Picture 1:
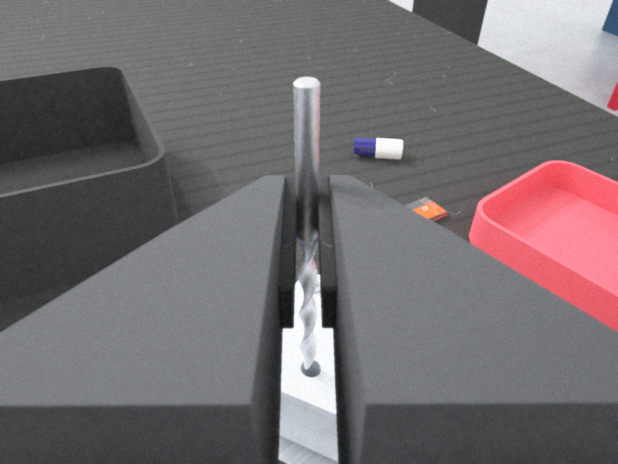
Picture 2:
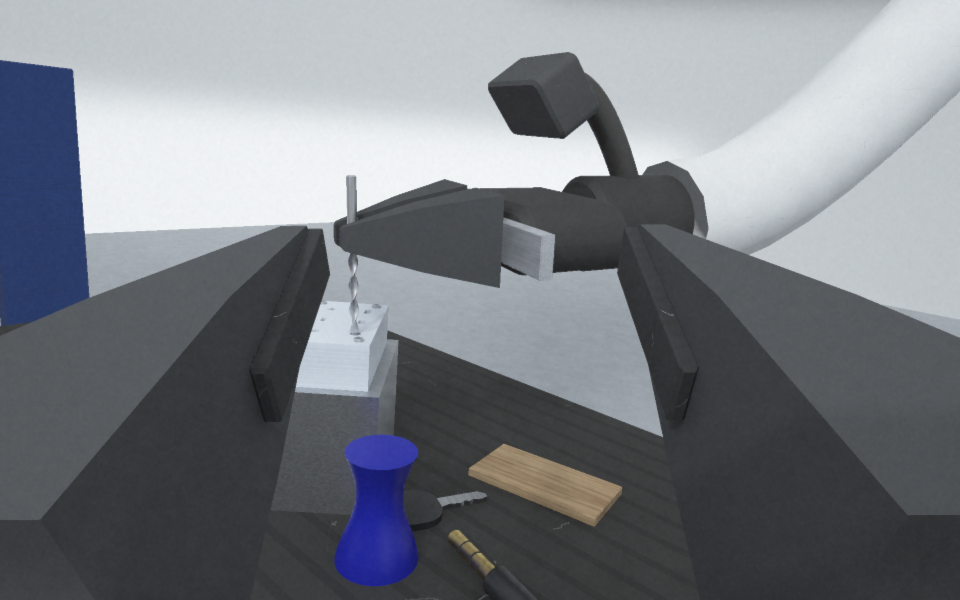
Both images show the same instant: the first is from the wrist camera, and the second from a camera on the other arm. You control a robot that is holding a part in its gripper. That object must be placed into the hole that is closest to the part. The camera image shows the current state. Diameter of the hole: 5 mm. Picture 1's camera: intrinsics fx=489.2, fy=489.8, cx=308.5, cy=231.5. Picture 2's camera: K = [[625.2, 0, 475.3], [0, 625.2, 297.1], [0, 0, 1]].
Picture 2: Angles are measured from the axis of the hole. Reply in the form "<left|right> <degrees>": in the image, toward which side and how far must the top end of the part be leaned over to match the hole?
right 3

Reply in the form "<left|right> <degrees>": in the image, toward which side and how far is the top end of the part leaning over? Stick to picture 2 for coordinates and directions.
left 3

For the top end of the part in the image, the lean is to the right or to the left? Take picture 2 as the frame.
left

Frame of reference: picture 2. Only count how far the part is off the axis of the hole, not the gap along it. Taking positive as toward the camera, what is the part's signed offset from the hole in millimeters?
+0.9 mm

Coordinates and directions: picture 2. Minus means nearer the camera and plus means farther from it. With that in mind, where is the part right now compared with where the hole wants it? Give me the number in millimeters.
-0.9 mm

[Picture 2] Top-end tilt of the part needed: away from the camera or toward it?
The top end needs tilting 2° away from the camera.

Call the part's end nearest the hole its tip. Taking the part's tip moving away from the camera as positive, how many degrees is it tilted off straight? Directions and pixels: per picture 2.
2°

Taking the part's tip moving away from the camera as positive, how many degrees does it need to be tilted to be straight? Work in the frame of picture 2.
-2°
